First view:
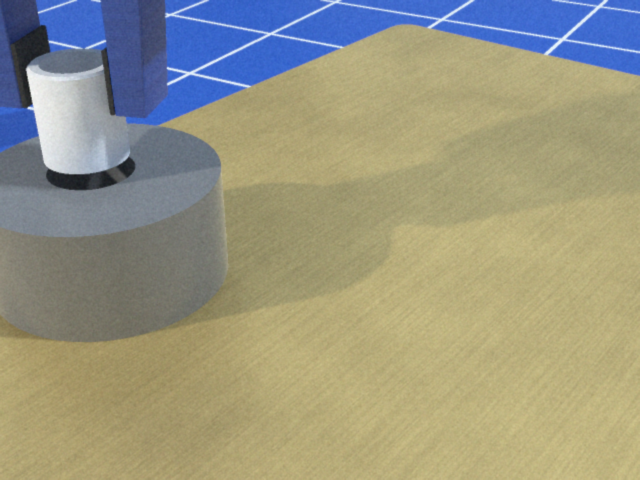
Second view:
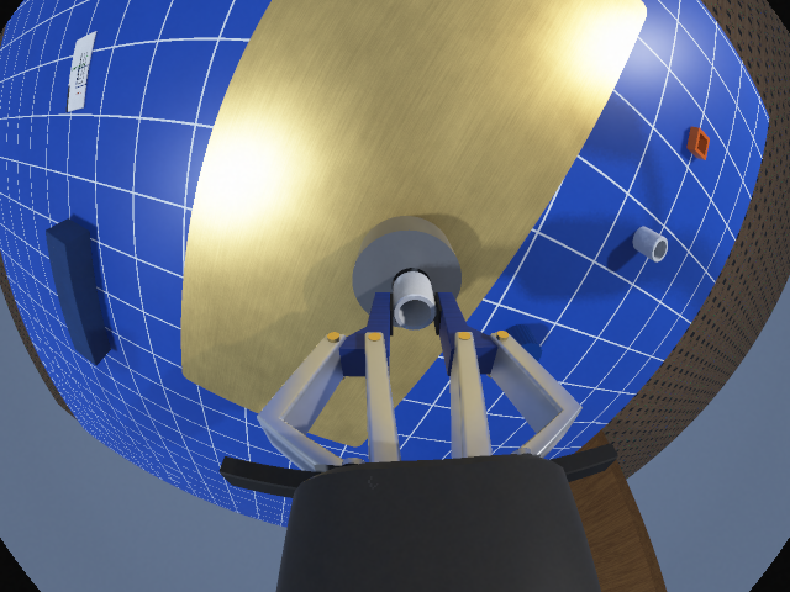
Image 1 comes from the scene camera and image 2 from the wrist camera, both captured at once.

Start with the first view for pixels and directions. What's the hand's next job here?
It's lined up and straight, so guide it straight in.
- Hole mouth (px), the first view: (91, 169)
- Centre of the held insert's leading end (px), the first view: (87, 155)
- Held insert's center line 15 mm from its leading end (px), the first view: (77, 95)
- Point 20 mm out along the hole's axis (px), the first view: (78, 91)
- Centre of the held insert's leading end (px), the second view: (412, 288)
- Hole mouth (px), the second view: (411, 285)
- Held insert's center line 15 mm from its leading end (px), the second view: (413, 304)
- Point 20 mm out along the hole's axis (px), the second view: (413, 305)
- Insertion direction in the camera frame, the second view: [0.00, -0.48, 0.88]
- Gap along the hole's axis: 4.1 mm
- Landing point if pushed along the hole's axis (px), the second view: (411, 285)
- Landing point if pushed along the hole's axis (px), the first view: (89, 170)
